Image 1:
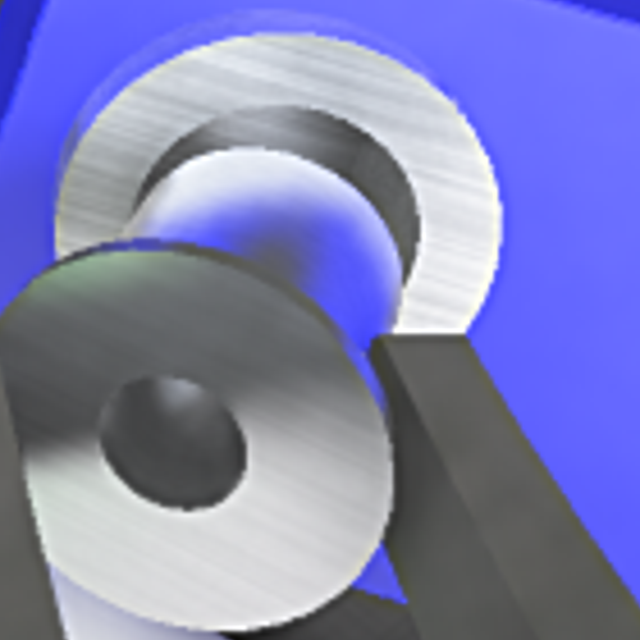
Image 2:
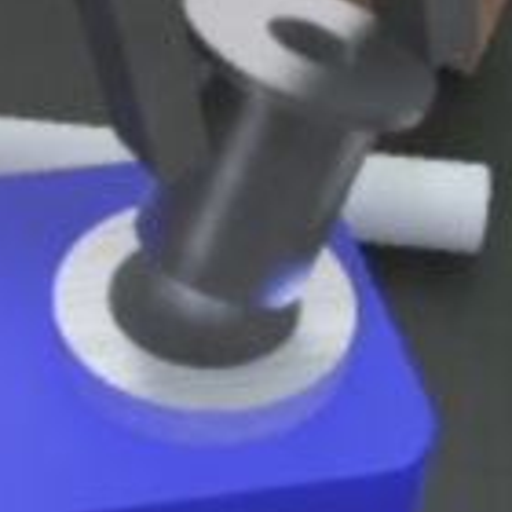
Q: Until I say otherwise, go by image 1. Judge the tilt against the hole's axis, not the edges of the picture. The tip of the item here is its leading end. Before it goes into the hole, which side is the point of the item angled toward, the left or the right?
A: It's angled toward the right.

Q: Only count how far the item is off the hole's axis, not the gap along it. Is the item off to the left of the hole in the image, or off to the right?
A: It's off to the left.
